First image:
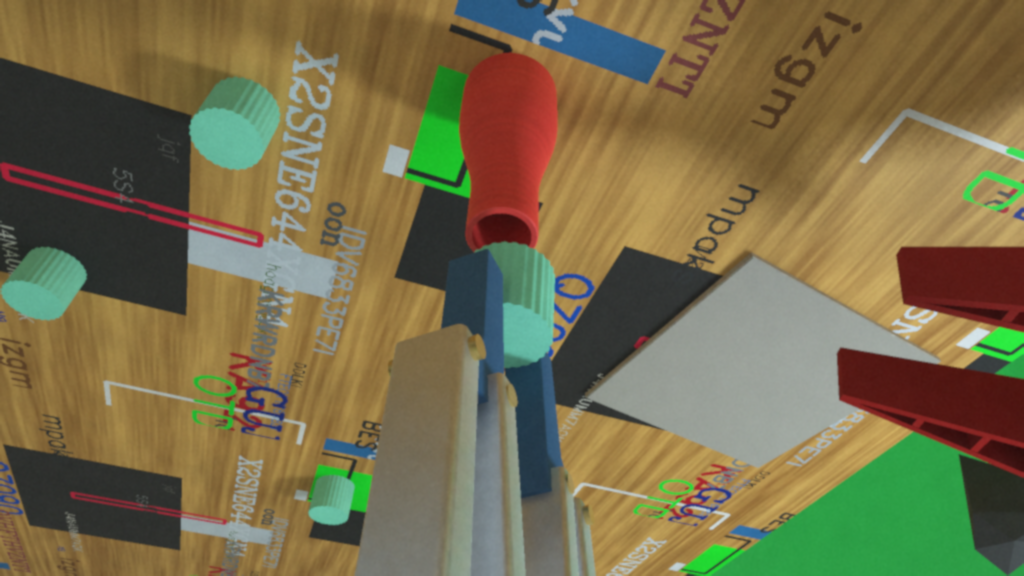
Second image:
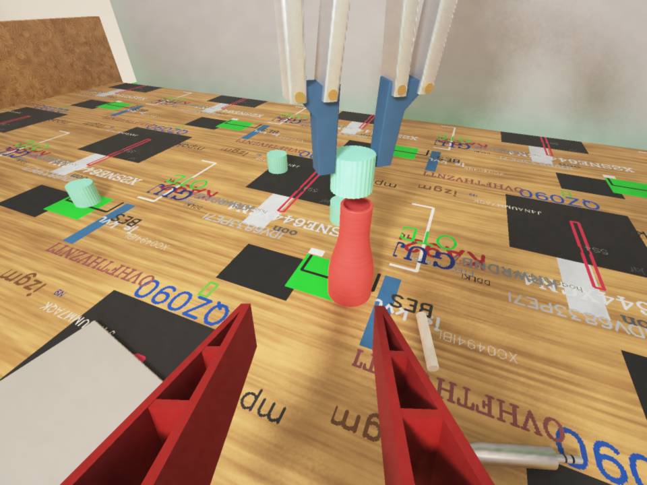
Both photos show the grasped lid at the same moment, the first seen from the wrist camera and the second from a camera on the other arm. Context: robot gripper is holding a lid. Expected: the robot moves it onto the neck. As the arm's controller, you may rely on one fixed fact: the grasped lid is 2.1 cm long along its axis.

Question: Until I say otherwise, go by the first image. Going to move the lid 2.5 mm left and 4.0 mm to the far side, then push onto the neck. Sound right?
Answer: No. That move goes the wrong way. Tilt the lid's rear end 2.3° right, pivoting on its leading end. Move the lid 2.5 mm left and 4.0 mm to the near side. Then slide it straight on.
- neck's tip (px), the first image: (501, 236)
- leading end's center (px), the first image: (508, 276)
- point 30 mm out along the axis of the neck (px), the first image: (497, 316)
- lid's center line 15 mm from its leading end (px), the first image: (504, 317)
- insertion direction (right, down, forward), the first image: [0.03, -0.70, 0.71]
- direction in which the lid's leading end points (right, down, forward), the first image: [0.07, -0.71, 0.70]
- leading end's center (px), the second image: (351, 188)
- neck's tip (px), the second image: (356, 204)
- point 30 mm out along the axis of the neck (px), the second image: (360, 157)
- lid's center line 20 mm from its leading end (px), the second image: (353, 155)
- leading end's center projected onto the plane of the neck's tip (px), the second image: (350, 205)
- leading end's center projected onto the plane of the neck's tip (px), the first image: (510, 248)
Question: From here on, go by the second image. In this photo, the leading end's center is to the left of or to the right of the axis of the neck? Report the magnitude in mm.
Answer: left, 3.9 mm
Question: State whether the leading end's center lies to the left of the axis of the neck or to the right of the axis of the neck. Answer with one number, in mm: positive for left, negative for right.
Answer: 3.9
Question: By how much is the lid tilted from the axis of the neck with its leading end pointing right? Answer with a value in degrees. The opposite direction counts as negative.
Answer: 0.6
